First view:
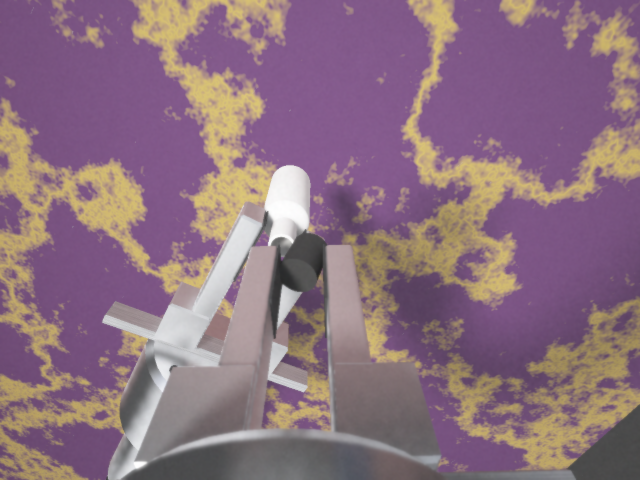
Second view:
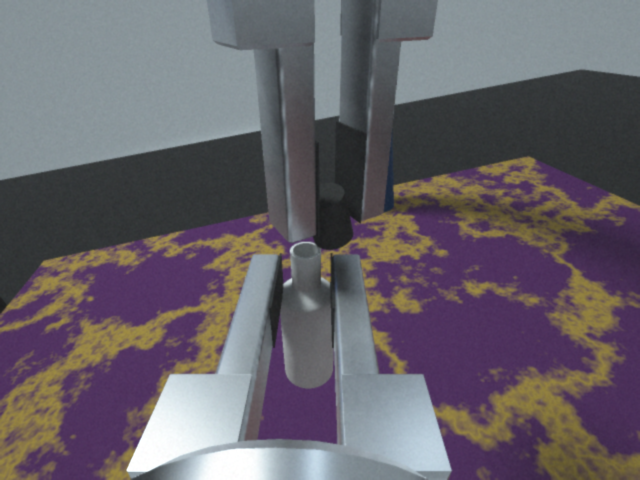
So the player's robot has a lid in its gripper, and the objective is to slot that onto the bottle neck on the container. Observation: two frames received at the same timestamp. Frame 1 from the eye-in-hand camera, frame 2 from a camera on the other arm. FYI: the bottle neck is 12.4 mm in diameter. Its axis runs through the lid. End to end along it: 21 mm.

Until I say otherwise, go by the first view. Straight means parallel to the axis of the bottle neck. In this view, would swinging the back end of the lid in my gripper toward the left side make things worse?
Yes

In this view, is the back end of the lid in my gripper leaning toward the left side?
Yes

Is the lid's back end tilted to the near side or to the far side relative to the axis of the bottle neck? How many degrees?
Far side, 2 degrees
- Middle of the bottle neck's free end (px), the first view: [281, 246]
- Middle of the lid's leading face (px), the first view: [310, 248]
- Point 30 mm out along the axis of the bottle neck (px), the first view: [275, 287]
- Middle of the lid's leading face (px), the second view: [333, 236]
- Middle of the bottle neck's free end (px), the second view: [305, 249]
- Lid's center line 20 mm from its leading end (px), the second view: [323, 197]
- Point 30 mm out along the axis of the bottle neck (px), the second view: [303, 181]
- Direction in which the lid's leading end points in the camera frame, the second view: [0.22, 0.73, 0.64]
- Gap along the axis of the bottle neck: 2.2 mm
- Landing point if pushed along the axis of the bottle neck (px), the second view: [333, 240]
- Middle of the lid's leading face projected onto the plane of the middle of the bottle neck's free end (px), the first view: [310, 246]

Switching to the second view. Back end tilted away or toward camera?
toward

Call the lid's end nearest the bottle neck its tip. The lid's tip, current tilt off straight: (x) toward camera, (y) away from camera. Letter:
y
